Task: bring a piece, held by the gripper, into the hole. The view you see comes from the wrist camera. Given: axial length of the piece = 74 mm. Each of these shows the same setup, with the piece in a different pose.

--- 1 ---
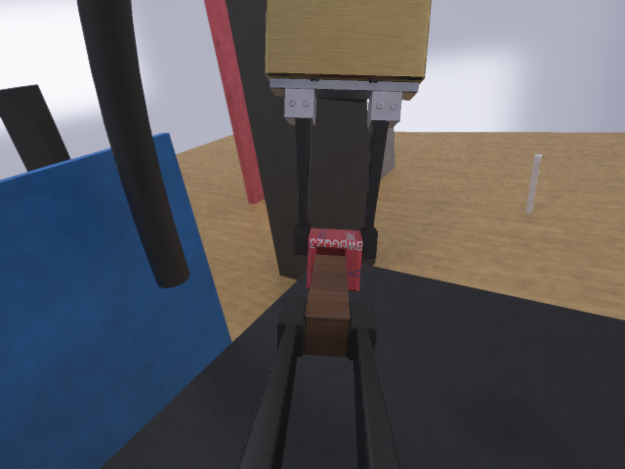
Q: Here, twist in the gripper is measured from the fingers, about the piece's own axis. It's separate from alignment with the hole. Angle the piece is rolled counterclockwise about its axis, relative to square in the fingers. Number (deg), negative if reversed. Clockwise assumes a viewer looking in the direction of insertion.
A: 0
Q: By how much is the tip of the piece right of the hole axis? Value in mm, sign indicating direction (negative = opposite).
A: 0.0
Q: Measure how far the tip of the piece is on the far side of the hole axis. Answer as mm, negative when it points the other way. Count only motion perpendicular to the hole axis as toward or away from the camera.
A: 0.0
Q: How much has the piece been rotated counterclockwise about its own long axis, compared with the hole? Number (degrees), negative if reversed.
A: 0
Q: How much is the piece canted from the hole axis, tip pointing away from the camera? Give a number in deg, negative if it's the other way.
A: 0
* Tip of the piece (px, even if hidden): [329, 269]

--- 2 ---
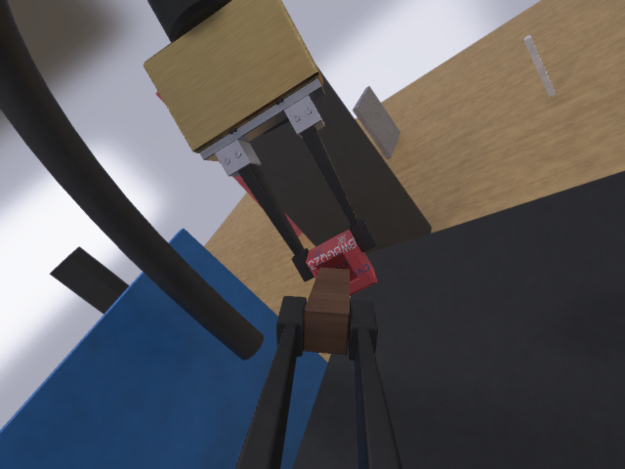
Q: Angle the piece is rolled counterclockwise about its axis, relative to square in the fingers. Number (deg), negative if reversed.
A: 0
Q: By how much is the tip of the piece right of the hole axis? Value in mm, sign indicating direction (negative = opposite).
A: -1.5
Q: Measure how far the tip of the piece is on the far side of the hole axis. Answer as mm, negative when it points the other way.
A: 0.8
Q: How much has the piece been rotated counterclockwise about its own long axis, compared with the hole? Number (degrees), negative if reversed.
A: -32
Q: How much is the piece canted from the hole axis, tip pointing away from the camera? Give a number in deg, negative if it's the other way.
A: 8
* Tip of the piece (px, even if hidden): [334, 282]

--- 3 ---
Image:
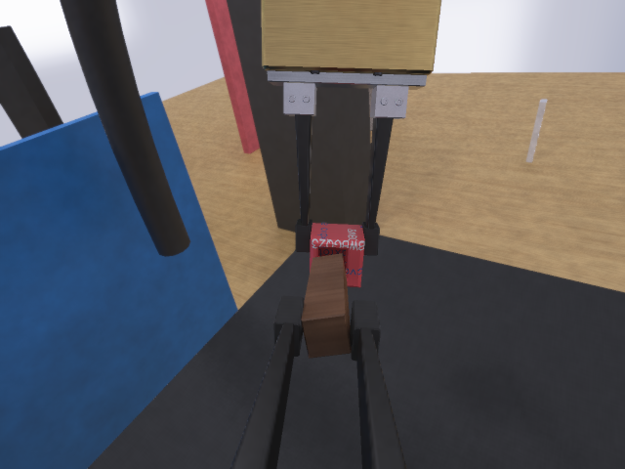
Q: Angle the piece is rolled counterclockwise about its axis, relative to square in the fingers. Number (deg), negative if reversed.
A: 12
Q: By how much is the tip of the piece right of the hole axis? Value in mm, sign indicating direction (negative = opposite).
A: -1.3
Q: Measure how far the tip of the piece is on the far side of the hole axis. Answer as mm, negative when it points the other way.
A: -1.8
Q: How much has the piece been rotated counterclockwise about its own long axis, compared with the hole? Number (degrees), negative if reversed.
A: 12
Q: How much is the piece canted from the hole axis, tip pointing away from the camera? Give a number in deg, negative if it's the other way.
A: 8
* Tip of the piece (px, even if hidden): [329, 269]

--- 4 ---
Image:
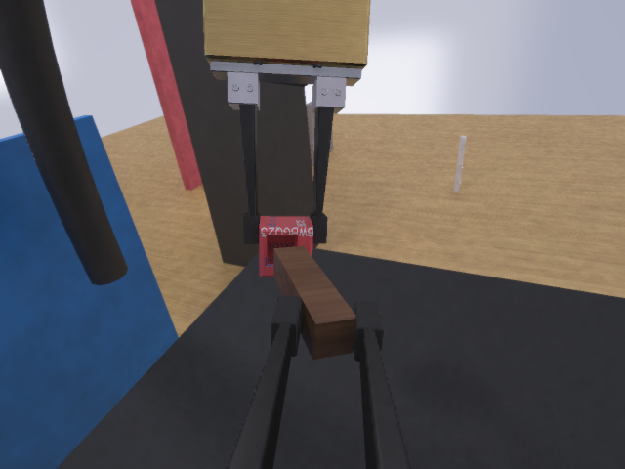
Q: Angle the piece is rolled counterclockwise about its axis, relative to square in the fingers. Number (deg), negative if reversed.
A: -1
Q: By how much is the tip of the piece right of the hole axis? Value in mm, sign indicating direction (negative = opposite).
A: 3.2
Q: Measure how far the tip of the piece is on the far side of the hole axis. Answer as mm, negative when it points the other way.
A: 0.6
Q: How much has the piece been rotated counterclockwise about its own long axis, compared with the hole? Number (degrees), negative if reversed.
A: 0
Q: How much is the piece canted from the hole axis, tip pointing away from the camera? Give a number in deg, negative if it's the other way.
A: -4
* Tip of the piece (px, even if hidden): [288, 260]

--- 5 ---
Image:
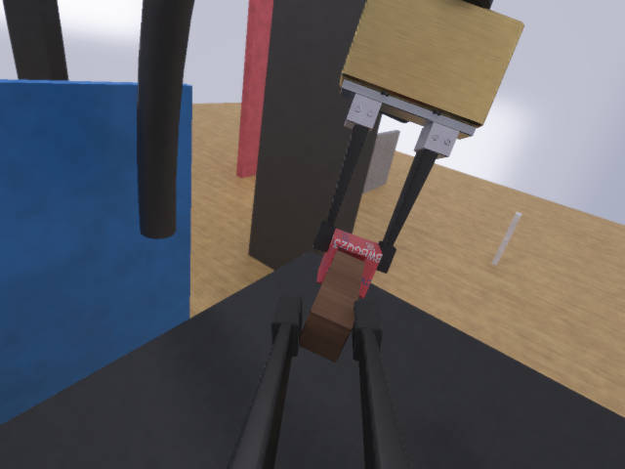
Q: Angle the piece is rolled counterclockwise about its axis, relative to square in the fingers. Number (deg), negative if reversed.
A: -19
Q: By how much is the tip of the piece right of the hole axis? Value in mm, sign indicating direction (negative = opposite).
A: -0.8
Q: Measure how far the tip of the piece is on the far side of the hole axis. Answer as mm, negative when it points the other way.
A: -6.4
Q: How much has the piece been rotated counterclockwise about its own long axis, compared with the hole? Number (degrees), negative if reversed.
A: -2
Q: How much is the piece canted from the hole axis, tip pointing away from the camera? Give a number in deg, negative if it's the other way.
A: 0
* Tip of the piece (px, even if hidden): [345, 268]

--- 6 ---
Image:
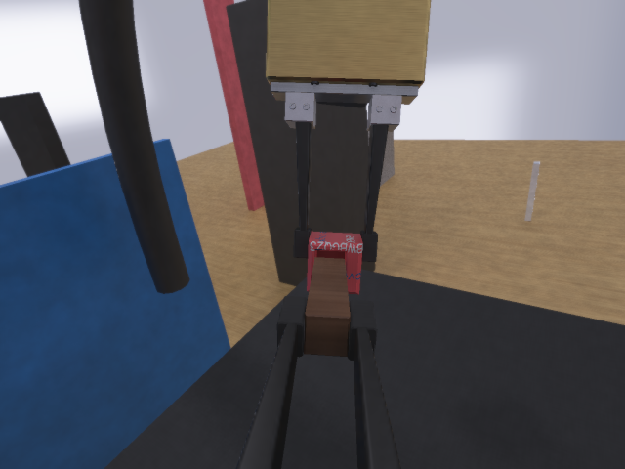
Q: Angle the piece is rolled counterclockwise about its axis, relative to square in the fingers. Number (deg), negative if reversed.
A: 0
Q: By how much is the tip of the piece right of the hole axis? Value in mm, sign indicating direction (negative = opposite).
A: -0.5
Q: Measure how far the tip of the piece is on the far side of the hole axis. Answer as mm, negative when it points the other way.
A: 0.4
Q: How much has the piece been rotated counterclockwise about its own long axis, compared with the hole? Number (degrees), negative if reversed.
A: 0
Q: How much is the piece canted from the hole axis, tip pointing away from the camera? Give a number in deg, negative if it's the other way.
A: 1
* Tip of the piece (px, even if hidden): [329, 271]

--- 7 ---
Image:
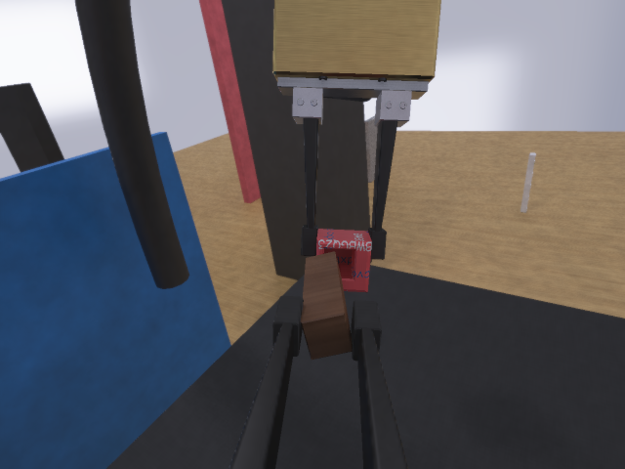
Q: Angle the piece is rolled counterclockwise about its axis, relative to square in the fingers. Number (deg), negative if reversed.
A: 16
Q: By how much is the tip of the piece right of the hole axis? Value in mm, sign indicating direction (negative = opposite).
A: -8.9
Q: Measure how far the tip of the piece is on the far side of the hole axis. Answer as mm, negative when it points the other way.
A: -0.6
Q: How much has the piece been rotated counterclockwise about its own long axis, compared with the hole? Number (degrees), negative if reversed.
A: 16
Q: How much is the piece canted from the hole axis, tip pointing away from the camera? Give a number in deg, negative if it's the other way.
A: 0
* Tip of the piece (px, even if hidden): [323, 267]

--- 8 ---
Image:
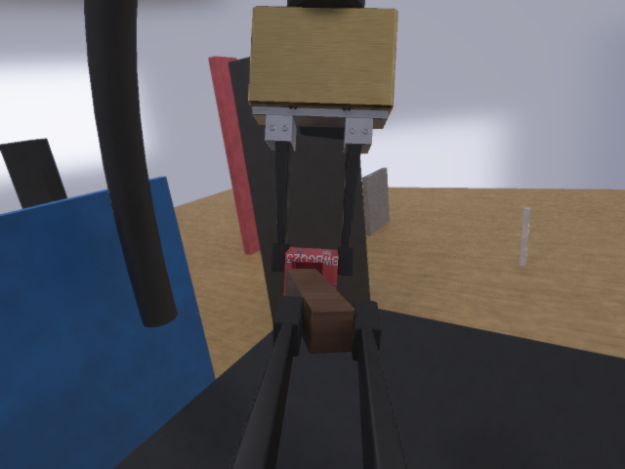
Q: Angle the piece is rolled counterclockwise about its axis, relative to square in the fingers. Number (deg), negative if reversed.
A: 0
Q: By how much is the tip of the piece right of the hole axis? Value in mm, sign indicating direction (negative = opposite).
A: -2.5
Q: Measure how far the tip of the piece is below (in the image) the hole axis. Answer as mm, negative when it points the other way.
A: -0.2
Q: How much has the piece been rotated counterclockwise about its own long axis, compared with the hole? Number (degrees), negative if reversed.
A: 0
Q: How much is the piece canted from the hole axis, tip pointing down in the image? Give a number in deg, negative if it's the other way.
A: -1
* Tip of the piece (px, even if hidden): [300, 283]
